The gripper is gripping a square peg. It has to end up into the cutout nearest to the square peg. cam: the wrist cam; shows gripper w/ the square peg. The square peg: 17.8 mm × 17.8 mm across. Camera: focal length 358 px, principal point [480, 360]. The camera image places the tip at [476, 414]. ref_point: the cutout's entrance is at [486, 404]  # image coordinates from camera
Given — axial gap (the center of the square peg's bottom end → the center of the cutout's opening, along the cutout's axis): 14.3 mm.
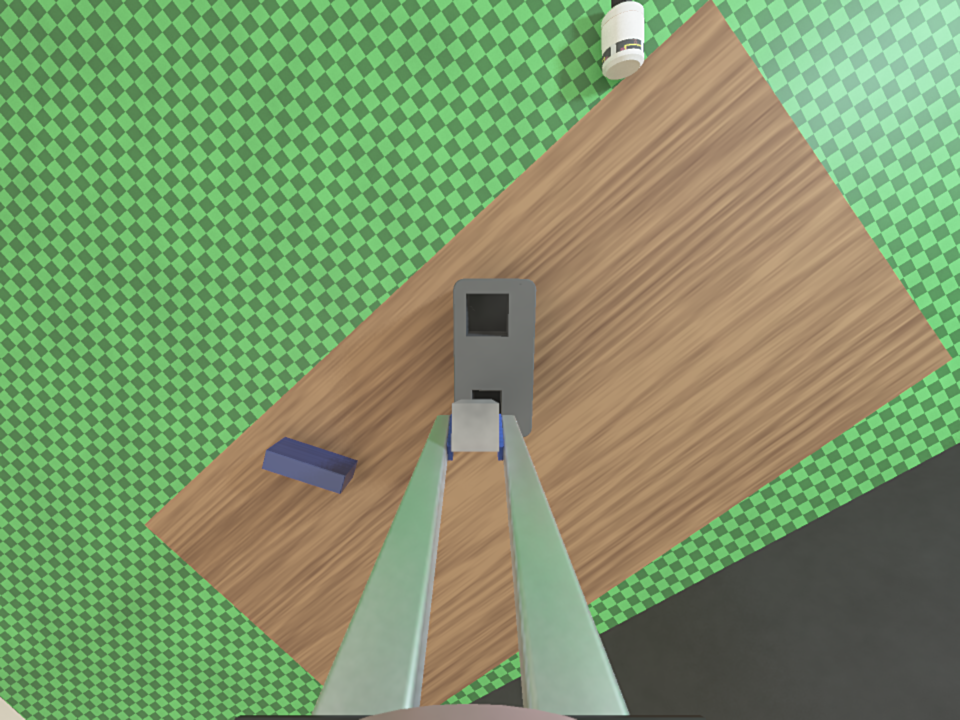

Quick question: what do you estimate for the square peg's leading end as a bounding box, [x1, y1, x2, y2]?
[461, 399, 491, 429]

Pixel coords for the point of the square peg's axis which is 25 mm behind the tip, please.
[476, 417]

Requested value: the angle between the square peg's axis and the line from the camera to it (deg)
4

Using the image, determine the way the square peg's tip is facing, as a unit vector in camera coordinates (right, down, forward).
[0.00, 0.09, 1.00]

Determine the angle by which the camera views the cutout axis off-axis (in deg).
18

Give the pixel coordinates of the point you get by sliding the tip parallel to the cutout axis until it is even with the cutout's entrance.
[477, 406]

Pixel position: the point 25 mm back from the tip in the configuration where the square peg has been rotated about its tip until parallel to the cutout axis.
[474, 430]

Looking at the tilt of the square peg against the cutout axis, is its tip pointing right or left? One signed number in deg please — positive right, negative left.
-1

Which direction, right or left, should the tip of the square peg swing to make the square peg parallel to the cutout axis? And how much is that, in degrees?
1° right

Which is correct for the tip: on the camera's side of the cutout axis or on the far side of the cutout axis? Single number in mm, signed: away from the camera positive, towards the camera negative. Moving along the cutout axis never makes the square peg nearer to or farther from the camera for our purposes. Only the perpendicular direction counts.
2.1

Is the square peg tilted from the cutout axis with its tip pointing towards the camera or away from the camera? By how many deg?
16° away

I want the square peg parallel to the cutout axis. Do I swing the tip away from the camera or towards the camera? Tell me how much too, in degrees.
16° towards
